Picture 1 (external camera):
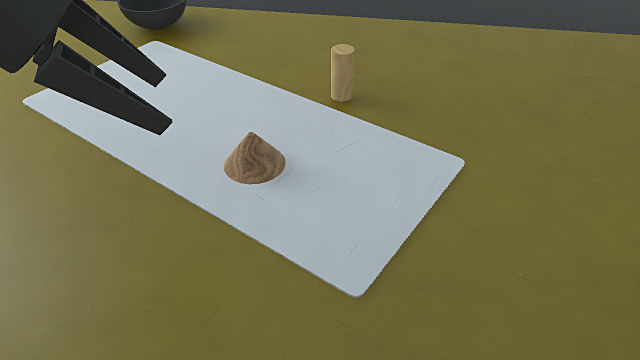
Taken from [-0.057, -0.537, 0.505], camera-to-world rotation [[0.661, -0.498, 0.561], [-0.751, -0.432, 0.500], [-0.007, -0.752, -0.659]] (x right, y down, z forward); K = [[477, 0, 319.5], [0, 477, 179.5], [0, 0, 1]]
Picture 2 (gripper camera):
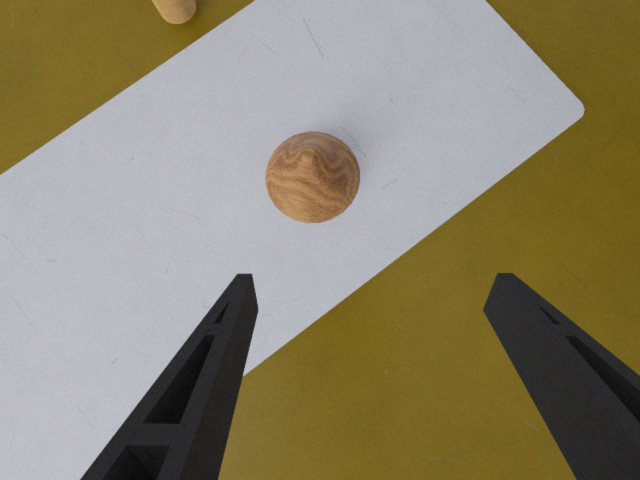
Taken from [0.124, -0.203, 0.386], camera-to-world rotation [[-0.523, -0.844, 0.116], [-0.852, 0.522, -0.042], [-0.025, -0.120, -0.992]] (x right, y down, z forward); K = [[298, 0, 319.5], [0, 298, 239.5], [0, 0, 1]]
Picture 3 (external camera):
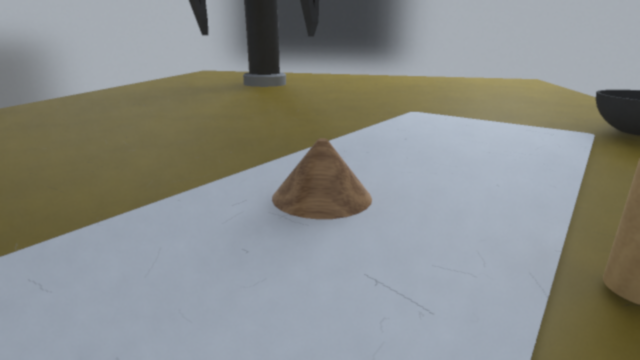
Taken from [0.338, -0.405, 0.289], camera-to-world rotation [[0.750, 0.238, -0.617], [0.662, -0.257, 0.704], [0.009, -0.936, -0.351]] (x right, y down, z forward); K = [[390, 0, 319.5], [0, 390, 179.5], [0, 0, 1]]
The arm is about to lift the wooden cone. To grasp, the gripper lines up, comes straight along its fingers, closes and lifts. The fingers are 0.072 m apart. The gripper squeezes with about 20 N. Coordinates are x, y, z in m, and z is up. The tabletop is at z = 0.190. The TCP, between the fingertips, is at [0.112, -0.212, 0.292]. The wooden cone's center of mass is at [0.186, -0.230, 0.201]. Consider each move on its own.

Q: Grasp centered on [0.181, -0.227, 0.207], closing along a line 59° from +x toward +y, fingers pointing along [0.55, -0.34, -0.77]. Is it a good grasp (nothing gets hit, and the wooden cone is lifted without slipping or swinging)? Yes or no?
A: No

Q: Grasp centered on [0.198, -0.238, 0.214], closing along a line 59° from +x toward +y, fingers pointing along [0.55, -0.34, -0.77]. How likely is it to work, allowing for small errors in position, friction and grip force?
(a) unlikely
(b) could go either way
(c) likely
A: a

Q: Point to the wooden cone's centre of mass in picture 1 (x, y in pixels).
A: [253, 155]

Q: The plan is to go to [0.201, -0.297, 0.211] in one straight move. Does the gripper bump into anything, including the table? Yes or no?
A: No
